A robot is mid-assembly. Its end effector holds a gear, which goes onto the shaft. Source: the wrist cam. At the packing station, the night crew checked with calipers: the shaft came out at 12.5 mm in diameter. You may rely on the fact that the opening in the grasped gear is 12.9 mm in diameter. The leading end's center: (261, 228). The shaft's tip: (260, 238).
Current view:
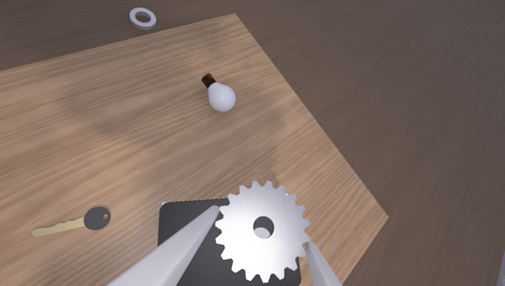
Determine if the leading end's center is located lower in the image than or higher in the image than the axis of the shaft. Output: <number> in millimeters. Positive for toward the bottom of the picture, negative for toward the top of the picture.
-5.7

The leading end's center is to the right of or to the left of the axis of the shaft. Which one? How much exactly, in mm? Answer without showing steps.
0.3 mm right
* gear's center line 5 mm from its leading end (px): (262, 227)
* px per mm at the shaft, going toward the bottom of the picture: 1.7
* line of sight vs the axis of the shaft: 8°
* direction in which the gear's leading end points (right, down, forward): [-0.08, 0.39, 0.92]
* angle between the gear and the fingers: 28°
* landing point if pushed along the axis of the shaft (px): (261, 228)
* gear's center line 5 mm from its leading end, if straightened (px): (263, 228)
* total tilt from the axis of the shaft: 3°
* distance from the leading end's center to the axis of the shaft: 5.7 mm
